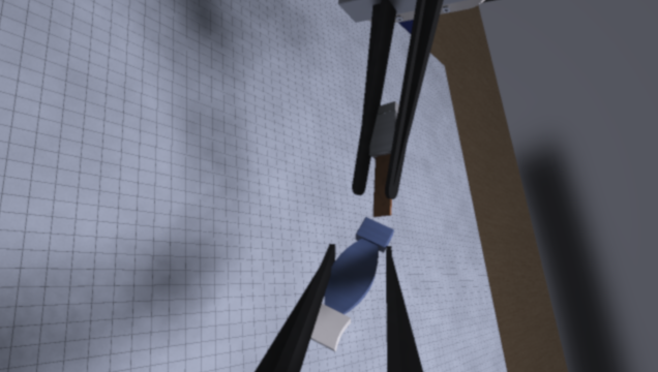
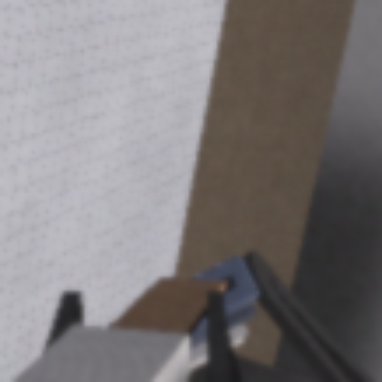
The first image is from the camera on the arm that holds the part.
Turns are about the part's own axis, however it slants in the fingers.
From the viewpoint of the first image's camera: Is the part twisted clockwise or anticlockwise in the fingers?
Clockwise
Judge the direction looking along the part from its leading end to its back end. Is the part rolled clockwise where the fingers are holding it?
No
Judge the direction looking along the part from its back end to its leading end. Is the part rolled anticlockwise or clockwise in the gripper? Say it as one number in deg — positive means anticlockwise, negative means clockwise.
-3
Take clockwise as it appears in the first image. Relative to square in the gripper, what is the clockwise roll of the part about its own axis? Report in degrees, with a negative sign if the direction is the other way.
3
